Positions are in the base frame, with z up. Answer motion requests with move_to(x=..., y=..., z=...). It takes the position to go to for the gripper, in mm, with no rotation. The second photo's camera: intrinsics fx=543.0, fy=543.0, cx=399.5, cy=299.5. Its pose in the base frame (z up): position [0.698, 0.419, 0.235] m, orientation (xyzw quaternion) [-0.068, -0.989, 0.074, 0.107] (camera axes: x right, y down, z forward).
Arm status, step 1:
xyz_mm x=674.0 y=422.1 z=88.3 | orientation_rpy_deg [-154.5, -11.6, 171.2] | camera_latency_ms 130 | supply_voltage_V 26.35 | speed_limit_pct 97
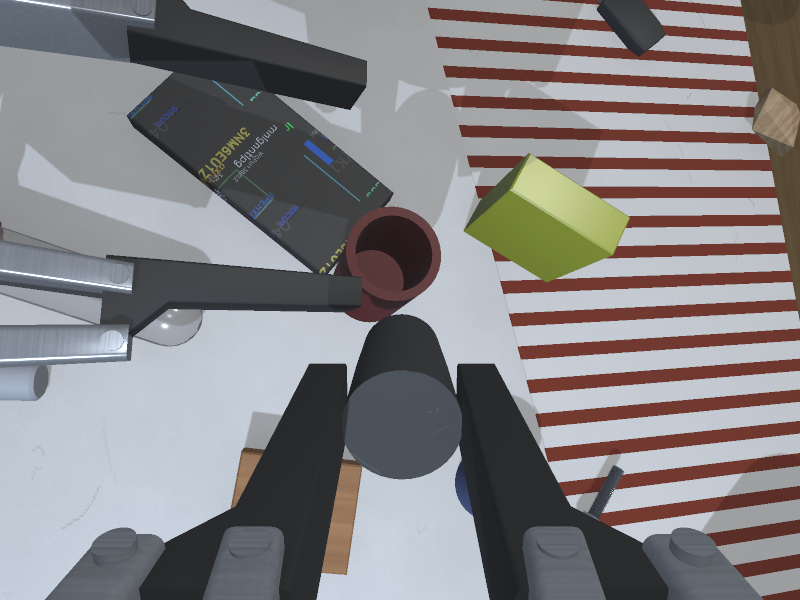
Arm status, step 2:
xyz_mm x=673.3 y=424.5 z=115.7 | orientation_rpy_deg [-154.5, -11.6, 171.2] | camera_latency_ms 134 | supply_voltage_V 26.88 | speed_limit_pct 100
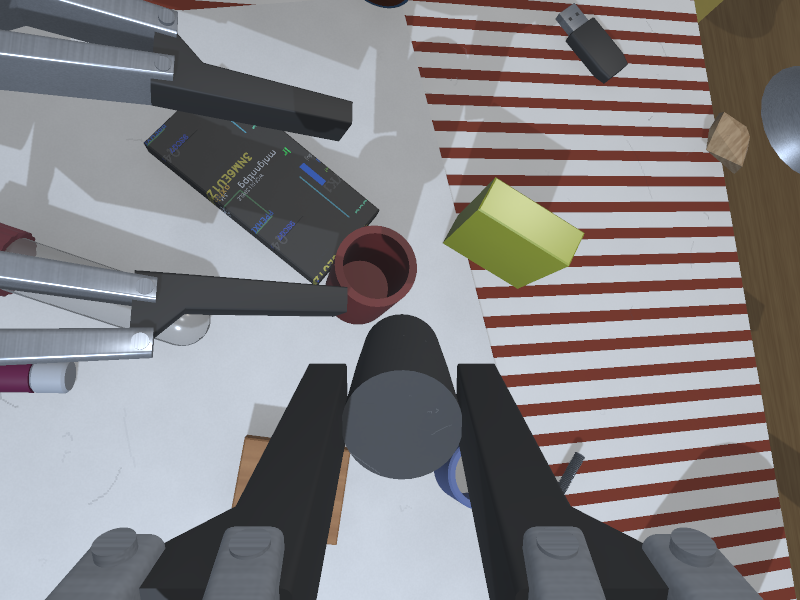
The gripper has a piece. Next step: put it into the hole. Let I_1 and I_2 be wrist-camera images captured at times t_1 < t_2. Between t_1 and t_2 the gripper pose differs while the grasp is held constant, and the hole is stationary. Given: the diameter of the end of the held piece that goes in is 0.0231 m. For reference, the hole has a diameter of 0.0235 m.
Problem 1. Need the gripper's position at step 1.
x=674.0 y=422.1 z=88.3

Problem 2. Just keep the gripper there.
move_to(x=673.3, y=424.5, z=115.7)
